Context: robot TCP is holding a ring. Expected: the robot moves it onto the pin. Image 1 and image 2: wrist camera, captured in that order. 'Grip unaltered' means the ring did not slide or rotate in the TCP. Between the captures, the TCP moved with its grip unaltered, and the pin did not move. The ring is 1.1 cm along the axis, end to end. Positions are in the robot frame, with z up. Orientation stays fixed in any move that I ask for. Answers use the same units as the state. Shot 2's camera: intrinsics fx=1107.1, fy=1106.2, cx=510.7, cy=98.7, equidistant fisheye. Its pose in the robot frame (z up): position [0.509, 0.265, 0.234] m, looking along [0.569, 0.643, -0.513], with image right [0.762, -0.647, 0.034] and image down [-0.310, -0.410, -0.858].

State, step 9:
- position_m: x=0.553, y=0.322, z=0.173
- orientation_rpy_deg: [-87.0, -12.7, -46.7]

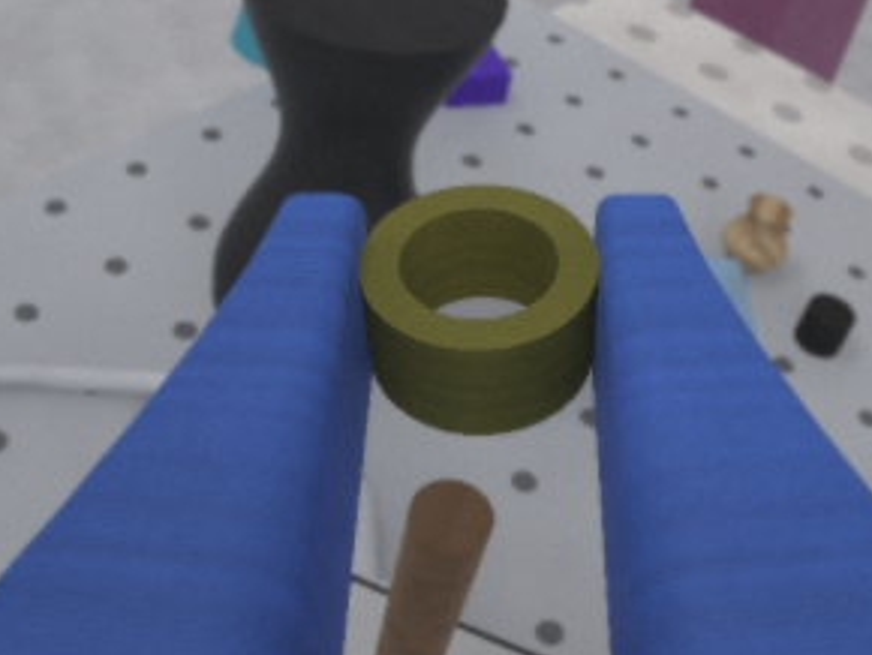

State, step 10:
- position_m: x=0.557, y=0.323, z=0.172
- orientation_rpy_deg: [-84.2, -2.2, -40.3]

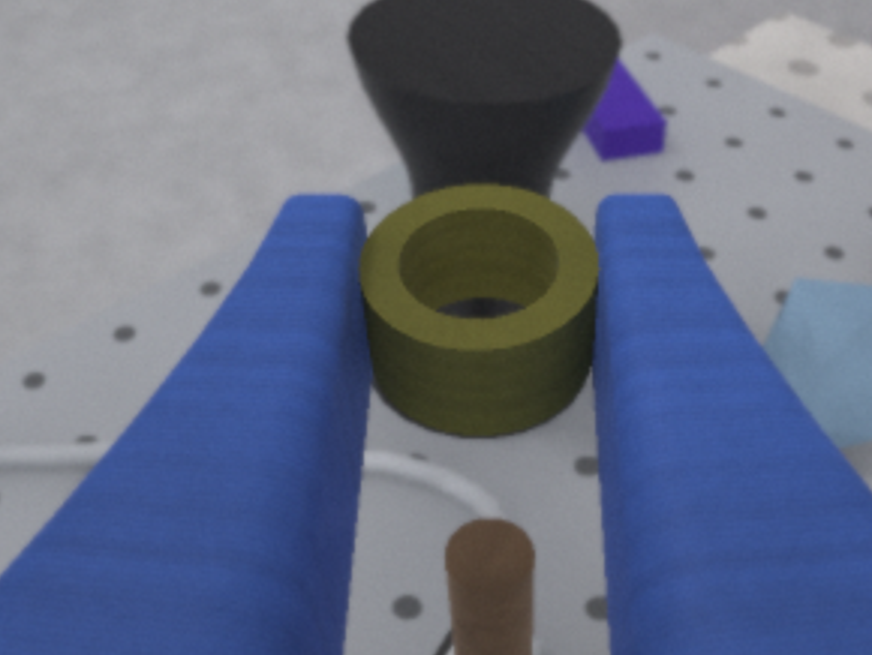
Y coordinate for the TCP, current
0.323

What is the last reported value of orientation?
[-84.2, -2.2, -40.3]

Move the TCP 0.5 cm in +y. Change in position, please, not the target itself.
x=0.000, y=0.005, z=0.000
